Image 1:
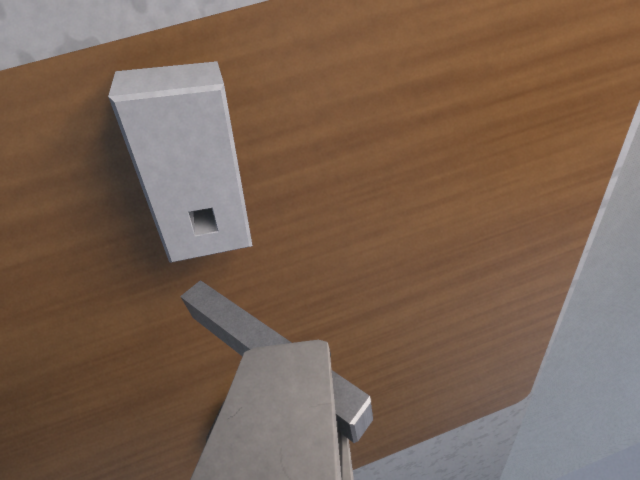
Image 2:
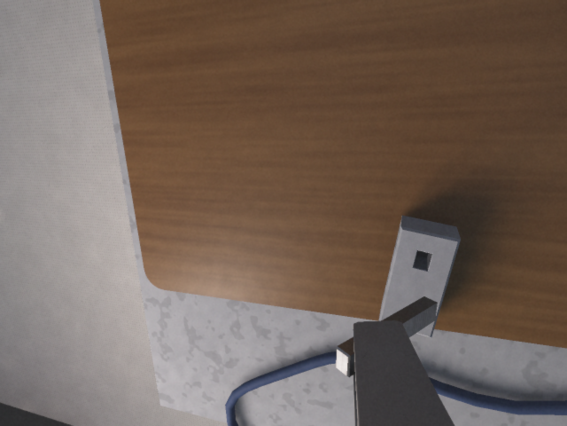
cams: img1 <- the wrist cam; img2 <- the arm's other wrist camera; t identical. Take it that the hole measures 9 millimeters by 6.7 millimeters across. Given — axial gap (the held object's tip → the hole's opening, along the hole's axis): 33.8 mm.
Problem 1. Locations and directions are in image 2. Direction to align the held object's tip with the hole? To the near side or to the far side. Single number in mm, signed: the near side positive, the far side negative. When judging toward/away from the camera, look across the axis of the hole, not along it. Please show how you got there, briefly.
Image 2: tip at (430,307), hole at (422,260)
Image 1: tip at (195,298), hole at (203,222)
Let g be the gap along the axis, d the offset away from image 2's camera, and s the offset to the right in image 2
s ≈ 2.0 mm
In image 2 it looks 17.8 mm out along the axis: 0.4 g + 0.92 d - 0.01 s = 17.8
In image 1 it looks 17.3 mm out along the axis: 0.6 g - 0.74 d + 0.31 s = 17.3
Solving: g = 33.6 mm, d = 4.7 mm
So: +4.7
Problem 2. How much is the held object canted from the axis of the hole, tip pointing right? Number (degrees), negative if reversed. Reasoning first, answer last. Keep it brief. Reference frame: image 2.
Tip at (430,307)
30 mm back along its center line: (380,338)
If it were straight, that would be at (433,358)
The difference has a component of 53.8 px left
At about 3.27 px/mm, that's 53.8 / 3.27 = 16.5 mm
Its rear end leans asin(16.5 / 30) = 33° that way, so its tip points right
So: +33
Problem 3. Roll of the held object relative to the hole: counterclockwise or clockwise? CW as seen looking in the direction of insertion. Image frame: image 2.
counterclockwise
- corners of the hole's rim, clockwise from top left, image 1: (188,212), (212,208), (217,231), (195,235)
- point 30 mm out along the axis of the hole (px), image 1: (211,294)
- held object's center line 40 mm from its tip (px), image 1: (327,395)
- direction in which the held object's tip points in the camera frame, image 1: [-0.77, -0.35, 0.53]
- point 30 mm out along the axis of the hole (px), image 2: (423,291)
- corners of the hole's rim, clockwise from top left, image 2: (417,250), (432,254), (427,271), (413,267)
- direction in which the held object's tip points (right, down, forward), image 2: [0.79, -0.18, 0.59]
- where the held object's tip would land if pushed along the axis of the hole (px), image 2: (427,270)
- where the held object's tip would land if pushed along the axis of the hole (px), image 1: (189,213)
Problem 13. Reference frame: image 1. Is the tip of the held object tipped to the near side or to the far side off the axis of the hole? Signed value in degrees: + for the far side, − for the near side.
+10
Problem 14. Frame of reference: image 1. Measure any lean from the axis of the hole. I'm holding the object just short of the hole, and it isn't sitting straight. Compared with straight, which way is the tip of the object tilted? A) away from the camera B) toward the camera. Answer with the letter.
A
